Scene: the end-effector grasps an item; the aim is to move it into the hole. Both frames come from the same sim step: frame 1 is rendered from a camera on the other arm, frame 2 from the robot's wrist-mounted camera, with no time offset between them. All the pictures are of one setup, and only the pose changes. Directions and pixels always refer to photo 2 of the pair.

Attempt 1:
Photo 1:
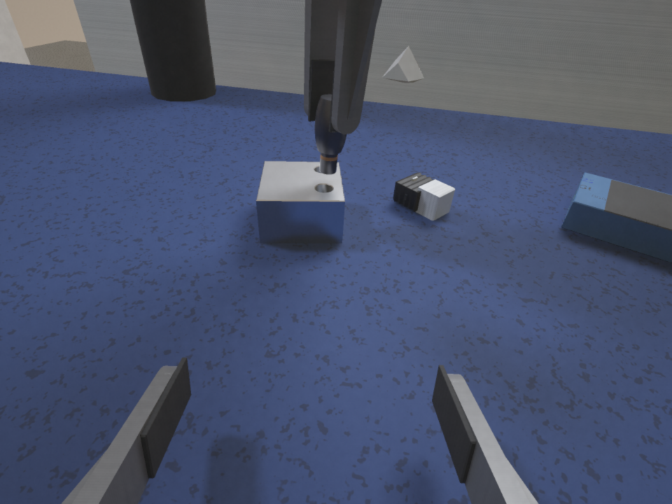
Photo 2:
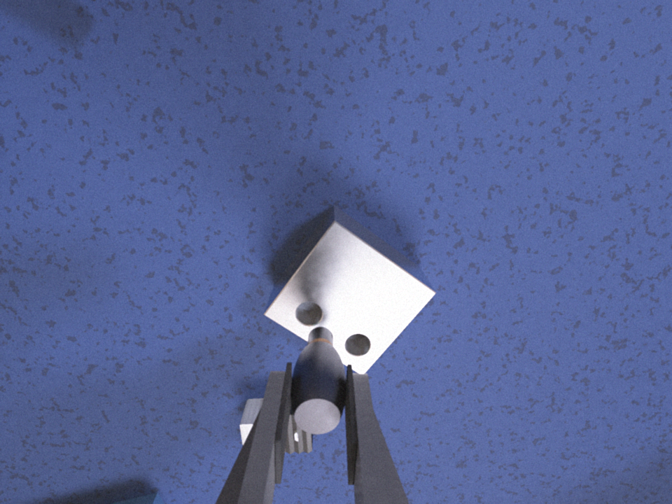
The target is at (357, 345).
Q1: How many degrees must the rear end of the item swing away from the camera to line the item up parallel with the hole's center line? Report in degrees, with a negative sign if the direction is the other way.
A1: -3

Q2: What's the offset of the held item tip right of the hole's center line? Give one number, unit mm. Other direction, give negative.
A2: -15.6

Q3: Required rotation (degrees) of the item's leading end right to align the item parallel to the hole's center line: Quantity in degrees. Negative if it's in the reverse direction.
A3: 0

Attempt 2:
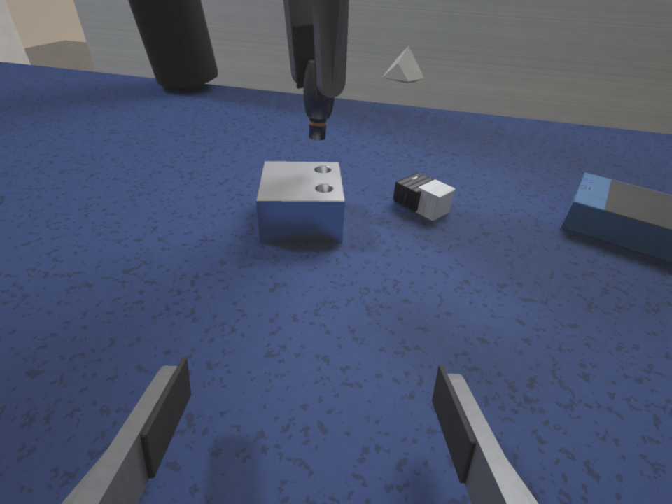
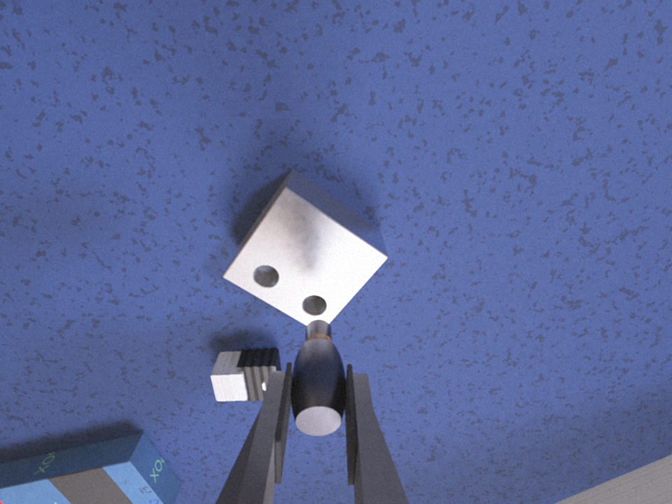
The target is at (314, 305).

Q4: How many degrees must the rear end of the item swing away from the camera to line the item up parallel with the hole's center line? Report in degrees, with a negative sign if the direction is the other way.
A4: -4

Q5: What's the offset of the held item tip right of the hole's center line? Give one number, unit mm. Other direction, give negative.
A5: 2.4

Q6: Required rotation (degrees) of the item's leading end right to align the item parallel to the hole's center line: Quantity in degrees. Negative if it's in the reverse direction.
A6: 2

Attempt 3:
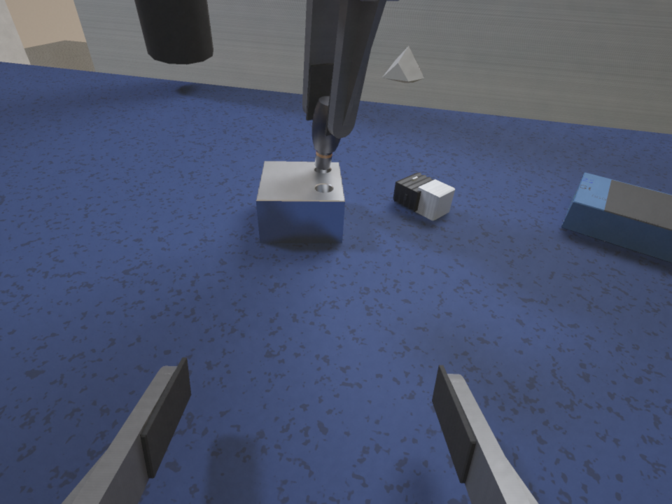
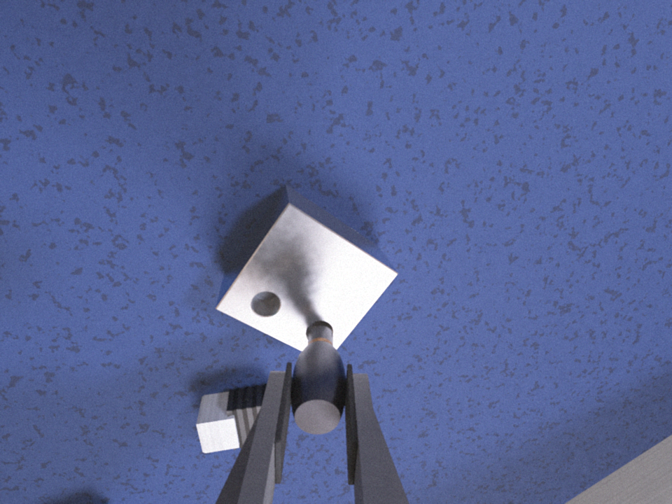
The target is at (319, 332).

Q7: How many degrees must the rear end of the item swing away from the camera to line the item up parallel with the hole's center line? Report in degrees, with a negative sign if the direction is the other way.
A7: 2

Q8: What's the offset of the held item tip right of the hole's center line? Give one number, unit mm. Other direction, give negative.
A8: 0.2

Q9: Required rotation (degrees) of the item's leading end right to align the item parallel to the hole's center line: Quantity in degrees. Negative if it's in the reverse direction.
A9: -8

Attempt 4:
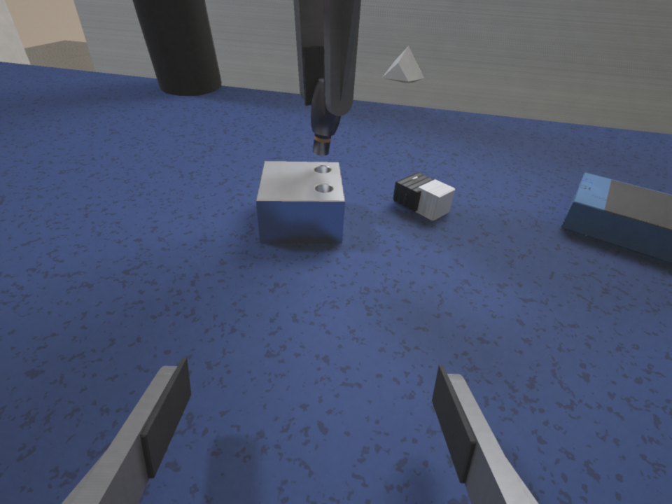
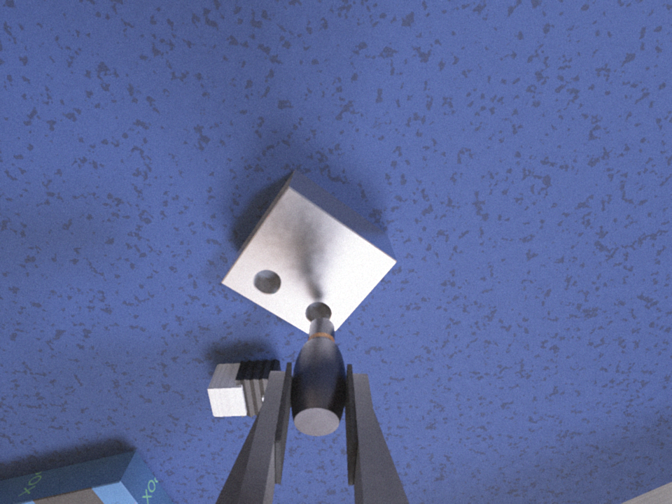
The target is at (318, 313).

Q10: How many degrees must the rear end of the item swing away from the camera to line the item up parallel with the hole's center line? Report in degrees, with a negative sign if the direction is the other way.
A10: -8

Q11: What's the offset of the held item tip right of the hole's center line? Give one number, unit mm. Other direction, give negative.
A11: 1.7

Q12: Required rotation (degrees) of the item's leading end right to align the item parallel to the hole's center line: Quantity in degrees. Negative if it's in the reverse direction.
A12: -1
